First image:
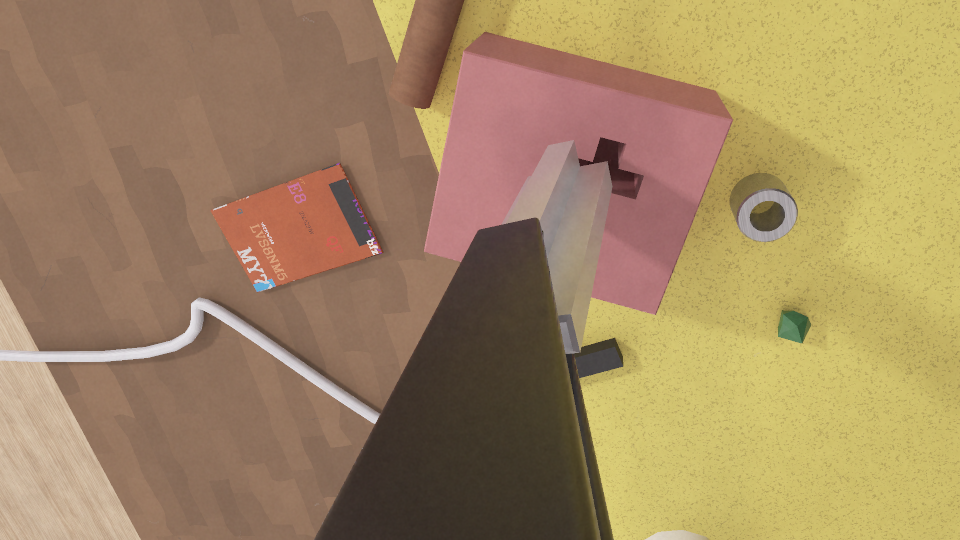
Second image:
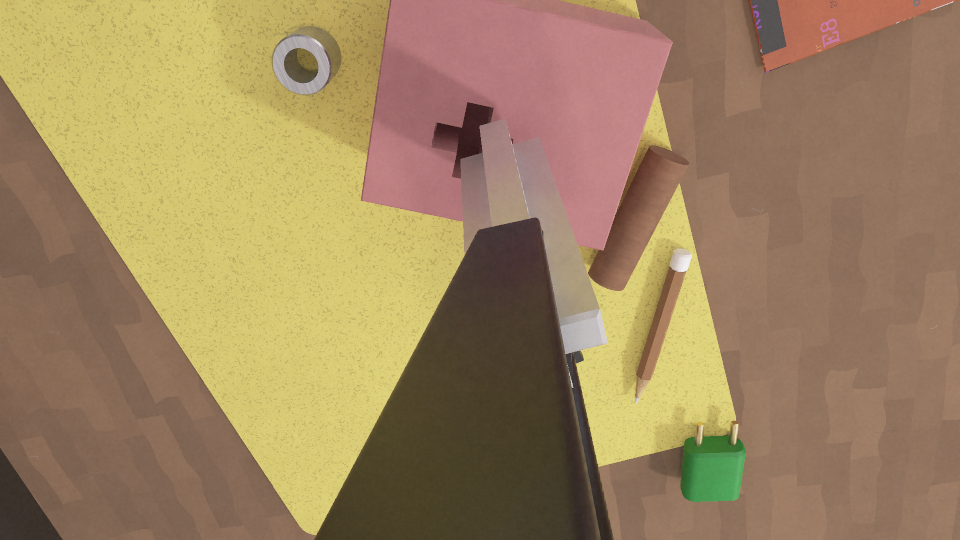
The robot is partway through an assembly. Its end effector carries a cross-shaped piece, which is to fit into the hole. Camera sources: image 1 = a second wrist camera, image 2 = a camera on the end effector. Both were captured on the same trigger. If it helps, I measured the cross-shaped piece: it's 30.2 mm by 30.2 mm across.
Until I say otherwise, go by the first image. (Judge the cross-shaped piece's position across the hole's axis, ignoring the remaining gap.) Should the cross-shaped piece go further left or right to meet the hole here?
right
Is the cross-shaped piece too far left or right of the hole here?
left
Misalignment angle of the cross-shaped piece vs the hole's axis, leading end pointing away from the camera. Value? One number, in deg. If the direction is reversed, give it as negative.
1.1
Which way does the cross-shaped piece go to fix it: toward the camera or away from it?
Away from the camera, 2 mm.
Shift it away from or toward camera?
Away
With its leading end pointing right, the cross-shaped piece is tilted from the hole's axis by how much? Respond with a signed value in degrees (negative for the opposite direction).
3.6
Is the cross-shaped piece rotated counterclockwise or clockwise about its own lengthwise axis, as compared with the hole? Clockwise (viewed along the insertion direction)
counterclockwise
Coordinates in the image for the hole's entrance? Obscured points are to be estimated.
[601, 177]
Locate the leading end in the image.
[570, 180]
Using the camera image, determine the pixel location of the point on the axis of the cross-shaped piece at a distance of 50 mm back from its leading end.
[552, 229]
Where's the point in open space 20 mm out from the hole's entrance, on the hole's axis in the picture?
[600, 195]
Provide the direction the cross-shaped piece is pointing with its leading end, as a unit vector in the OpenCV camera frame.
[0.23, -0.42, 0.88]
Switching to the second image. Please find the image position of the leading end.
[502, 159]
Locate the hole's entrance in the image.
[472, 143]
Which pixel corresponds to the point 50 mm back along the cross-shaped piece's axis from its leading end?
[513, 214]
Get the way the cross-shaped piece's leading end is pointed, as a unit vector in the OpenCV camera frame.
[-0.04, -0.49, 0.87]
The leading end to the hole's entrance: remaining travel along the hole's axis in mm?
12 mm
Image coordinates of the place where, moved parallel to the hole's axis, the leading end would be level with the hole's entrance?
[502, 149]
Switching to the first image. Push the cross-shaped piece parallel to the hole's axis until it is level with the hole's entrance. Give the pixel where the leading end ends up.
[571, 170]
